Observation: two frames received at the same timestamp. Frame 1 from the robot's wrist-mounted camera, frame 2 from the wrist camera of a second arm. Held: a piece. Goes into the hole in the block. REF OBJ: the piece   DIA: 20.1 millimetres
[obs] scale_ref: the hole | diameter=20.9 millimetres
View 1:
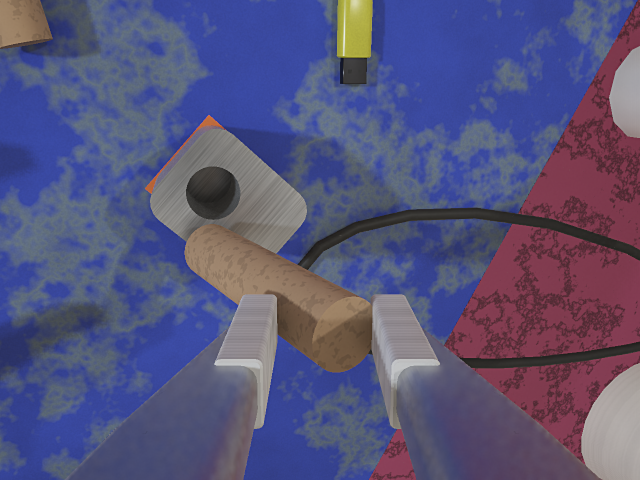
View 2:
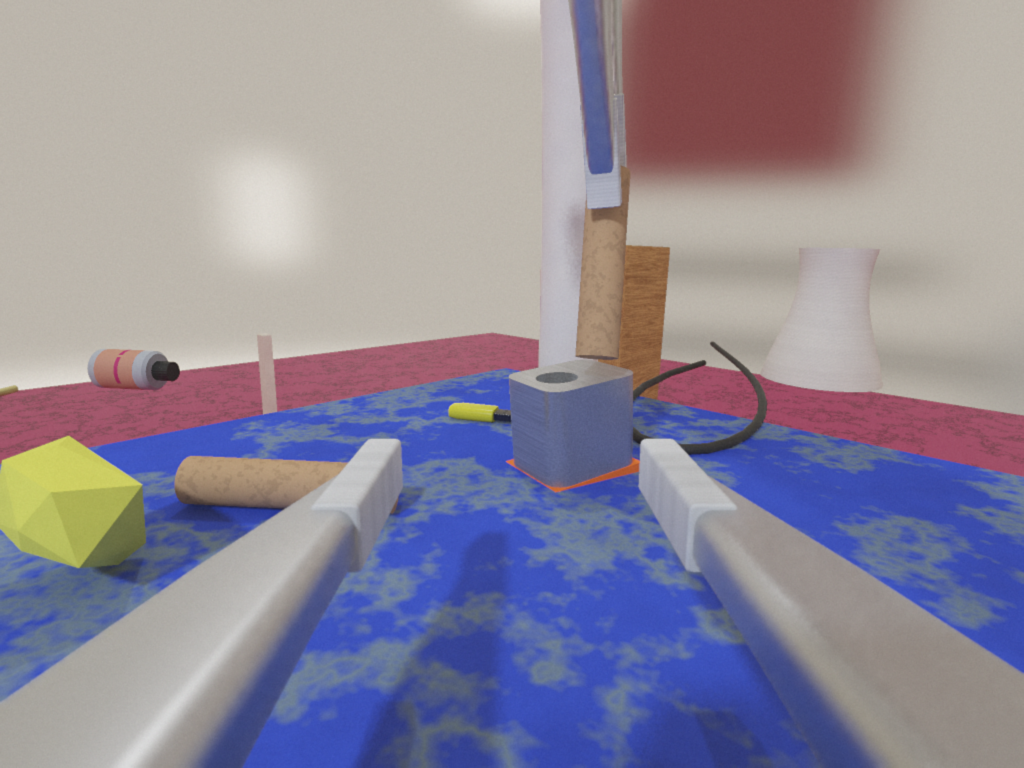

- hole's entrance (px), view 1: (213, 193)
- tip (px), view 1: (210, 250)
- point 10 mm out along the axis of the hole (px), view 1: (215, 197)
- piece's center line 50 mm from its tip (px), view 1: (273, 289)
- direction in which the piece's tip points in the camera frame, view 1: [-0.54, -0.23, 0.81]
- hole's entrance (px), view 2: (556, 377)
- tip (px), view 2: (596, 357)
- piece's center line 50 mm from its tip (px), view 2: (603, 252)
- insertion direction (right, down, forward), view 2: [0.05, 0.96, 0.27]
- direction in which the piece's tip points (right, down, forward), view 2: [-0.07, 1.00, -0.04]
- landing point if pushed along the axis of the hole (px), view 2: (597, 379)
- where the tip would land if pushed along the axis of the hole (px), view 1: (208, 243)

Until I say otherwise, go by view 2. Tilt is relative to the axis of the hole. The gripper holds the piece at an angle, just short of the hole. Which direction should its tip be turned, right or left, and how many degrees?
Right, 5 degrees

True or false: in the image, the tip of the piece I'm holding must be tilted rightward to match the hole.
True

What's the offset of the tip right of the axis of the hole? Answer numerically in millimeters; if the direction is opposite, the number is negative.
19.2

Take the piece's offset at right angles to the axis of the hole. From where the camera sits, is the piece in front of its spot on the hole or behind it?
in front

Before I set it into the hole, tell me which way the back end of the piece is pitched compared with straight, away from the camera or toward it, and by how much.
Away from the camera by 19°

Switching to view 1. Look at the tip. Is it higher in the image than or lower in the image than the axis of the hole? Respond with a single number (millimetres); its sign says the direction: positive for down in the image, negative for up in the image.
19.9

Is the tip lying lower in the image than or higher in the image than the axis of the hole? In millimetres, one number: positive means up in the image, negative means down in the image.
-19.9
